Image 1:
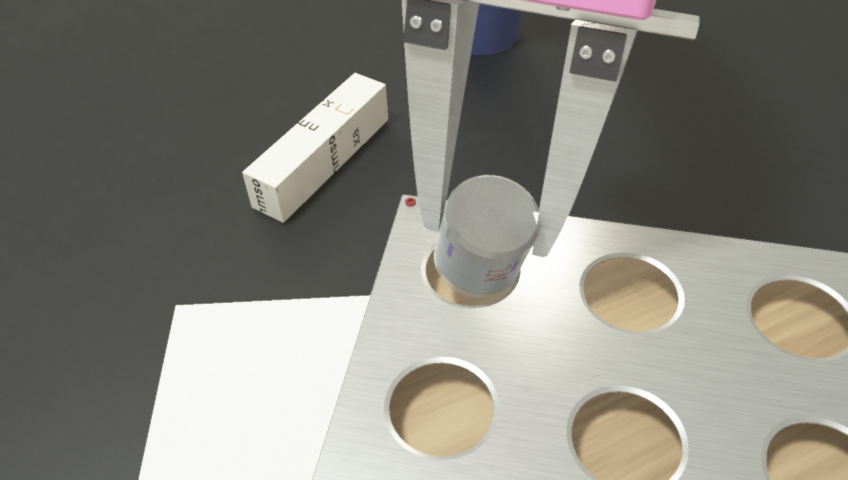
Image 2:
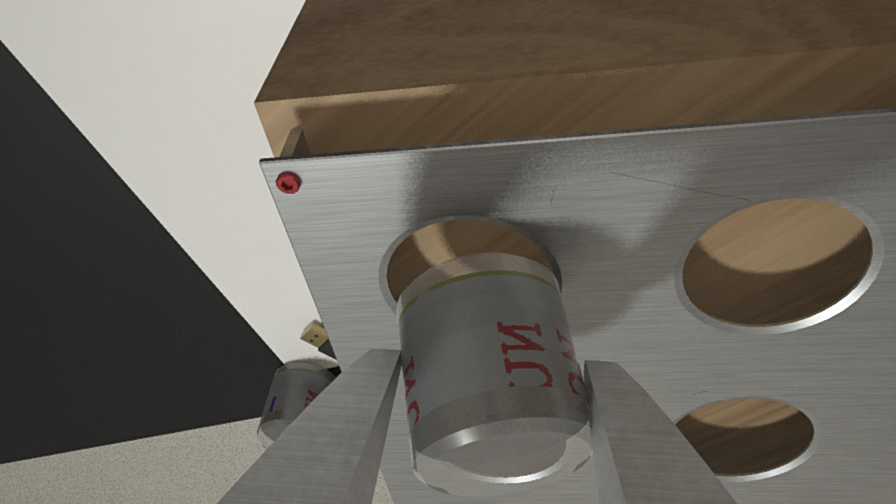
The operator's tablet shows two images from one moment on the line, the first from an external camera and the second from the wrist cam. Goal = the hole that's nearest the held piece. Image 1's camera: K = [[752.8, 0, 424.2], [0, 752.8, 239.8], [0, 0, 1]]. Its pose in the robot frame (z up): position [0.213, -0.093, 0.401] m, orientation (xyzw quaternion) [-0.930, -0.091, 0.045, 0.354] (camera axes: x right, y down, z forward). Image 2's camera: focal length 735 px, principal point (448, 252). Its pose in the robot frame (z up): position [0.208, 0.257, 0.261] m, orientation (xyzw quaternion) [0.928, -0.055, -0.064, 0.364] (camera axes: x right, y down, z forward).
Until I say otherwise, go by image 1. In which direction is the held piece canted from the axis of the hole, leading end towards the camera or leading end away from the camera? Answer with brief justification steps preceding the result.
Leading end at (476, 260)
30 mm back along its center line: (488, 228)
If it were straight, that would be at (478, 214)
The difference has a component of 11.7 px towards the camera
At about 1.71 px/mm, that's 11.7 / 1.71 = 6.8 mm
Its tail end leans asin(6.8 / 30) = 13° that way, so its leading end points away from the camera
Answer: Away

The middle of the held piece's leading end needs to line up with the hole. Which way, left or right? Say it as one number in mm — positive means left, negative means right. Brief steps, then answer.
Leading end at (476, 260), hole at (470, 268)
Gap along the axis ≈ 5.0 mm
Pushed straight in, it lands at (476, 267)
Its miss has a component of 5.1 px right
Scale that way ≈ 2.17 px/mm
Offset = 5.1 / 2.17 = 2.4 mm
Answer: 2.4

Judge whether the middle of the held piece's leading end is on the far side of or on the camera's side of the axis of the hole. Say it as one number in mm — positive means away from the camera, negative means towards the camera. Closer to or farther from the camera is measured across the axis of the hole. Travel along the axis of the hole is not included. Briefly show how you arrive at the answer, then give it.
Image 1: leading end at (476, 260), hole at (470, 268)
Image 2: leading end at (476, 296), hole at (469, 285)
Let g be the gap along the axis, d the offset away from image 1's camera, and s the offset to the right in image 1
s ≈ 2.4 mm
In image 1 it looks 3.8 mm out along the axis: 0.64 g + 0.77 d = 3.8
In image 2 it looks 2.5 mm out along the axis: 0.72 g - 0.66 d - 0.21 s = 2.5
Solving: g = 4.9 mm, d = 0.8 mm
Answer: 0.8

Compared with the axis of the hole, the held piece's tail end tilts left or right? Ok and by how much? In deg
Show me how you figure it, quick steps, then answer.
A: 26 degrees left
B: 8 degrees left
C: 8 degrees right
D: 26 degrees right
Leading end at (476, 260)
30 mm back along its center line: (488, 228)
If it were straight, that would be at (478, 214)
The difference has a component of 10.4 px right
At about 2.36 px/mm, that's 10.4 / 2.36 = 4.4 mm
Its tail end leans asin(4.4 / 30) = 8° that way, so its leading end points left
Answer: C

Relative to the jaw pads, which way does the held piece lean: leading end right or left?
Left
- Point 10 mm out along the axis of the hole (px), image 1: (471, 254)
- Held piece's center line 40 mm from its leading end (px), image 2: (505, 453)
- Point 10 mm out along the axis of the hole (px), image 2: (467, 315)
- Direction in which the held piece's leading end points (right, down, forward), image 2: [-0.13, -0.80, 0.59]
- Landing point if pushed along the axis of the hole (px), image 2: (477, 281)

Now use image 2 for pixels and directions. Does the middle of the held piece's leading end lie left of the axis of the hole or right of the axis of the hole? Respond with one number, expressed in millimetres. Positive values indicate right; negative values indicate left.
2.0
